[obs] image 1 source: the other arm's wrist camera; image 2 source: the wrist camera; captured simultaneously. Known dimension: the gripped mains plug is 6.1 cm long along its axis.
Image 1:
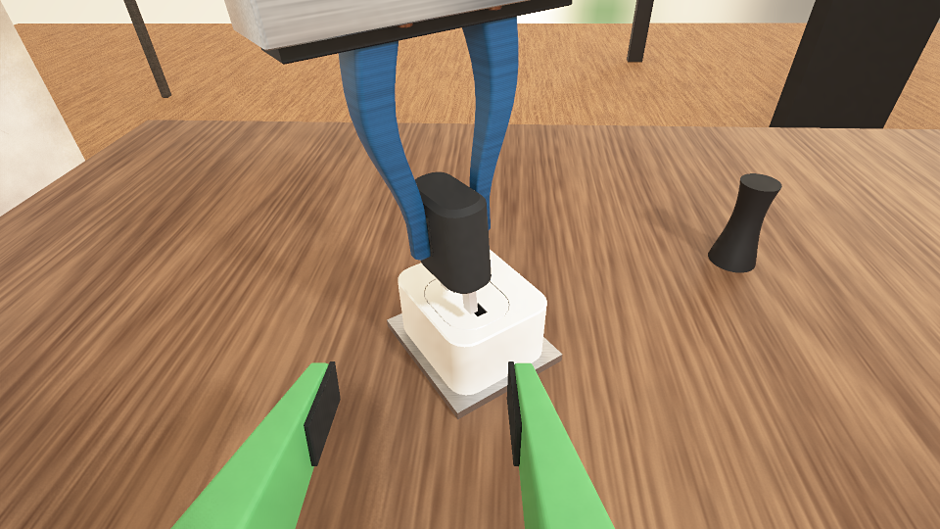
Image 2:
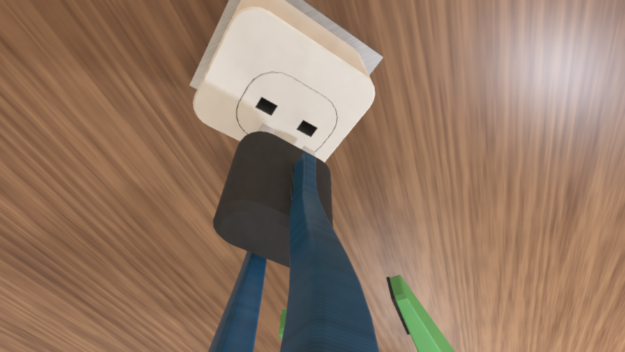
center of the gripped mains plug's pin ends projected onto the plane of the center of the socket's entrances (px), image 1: (459, 307)
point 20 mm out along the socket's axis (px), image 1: (465, 267)
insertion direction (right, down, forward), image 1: [0.01, 0.79, 0.61]
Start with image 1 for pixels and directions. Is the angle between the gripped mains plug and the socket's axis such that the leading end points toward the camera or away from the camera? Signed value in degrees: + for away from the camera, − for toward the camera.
-1
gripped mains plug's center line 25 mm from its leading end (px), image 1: (453, 258)
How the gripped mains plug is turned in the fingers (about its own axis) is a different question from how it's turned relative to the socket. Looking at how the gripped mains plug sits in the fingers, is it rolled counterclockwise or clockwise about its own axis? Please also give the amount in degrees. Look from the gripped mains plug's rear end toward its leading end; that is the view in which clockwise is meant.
0°
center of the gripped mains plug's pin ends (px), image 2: (287, 140)
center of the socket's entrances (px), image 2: (287, 117)
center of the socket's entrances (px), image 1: (465, 297)
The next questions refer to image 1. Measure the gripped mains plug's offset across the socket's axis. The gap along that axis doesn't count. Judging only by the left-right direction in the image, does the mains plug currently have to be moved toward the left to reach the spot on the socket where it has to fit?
No
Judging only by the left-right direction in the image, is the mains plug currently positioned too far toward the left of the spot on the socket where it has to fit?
Yes
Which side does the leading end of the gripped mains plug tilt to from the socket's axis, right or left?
right
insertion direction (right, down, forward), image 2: [-0.05, -0.62, 0.78]
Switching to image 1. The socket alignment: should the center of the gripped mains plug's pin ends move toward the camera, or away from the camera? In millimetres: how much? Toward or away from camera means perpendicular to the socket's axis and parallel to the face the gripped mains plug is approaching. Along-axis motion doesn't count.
away, 7.3 mm
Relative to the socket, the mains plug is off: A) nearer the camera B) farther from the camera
A
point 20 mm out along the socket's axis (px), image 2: (286, 141)
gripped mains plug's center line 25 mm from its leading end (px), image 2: (283, 173)
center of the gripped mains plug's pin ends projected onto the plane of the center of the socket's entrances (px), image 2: (287, 133)
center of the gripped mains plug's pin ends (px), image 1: (458, 298)
